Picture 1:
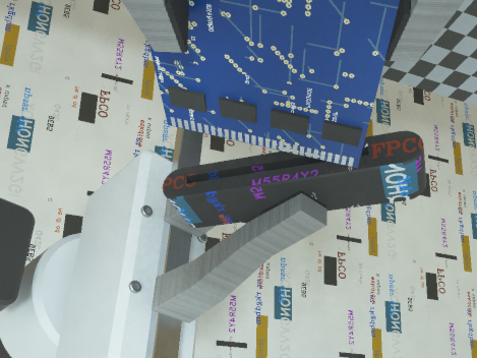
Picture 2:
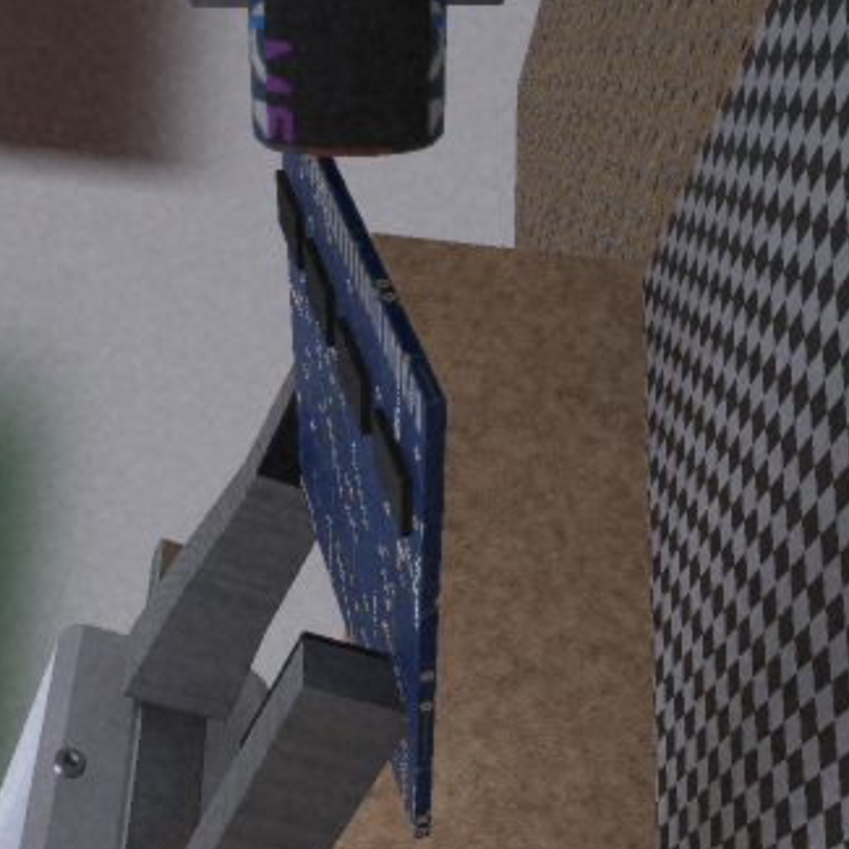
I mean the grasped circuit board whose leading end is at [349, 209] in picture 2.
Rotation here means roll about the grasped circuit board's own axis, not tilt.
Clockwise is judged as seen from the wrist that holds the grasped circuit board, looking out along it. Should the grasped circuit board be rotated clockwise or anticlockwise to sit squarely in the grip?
anticlockwise
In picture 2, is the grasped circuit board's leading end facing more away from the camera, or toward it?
toward
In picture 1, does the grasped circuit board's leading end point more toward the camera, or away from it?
away
